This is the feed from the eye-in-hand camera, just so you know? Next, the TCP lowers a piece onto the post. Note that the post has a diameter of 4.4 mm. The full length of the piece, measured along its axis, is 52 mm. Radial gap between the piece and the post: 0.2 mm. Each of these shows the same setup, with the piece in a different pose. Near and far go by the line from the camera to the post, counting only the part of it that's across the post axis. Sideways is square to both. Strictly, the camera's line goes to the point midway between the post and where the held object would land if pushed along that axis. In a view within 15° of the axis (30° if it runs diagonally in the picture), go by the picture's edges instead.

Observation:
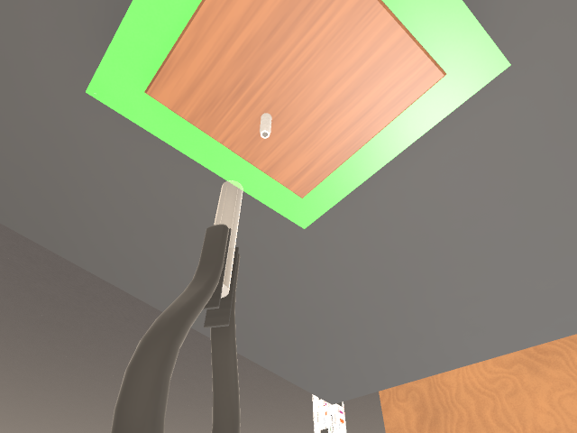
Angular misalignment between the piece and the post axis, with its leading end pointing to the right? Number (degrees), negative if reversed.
0

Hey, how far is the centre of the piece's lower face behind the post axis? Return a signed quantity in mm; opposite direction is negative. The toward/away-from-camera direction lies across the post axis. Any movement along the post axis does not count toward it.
28.1

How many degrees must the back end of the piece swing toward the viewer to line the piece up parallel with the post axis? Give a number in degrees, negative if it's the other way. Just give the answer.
0

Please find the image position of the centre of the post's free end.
(264, 134)

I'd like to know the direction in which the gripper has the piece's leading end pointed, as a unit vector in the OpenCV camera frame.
[0.00, -0.68, 0.73]

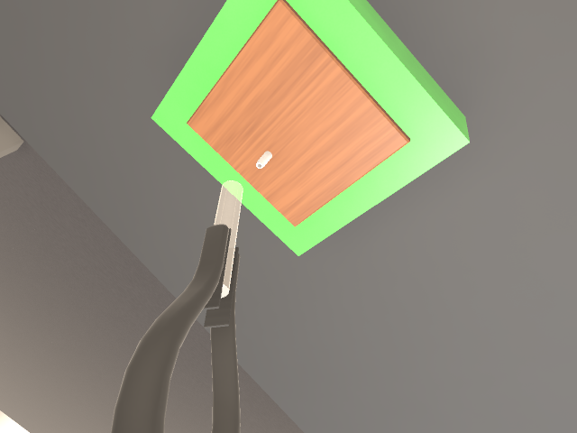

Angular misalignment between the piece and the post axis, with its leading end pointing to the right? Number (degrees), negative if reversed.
-19

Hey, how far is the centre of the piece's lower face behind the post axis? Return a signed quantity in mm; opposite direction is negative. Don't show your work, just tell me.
-2.6

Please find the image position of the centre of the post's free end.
(259, 165)

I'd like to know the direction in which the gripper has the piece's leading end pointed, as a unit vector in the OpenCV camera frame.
[0.00, -0.68, 0.73]
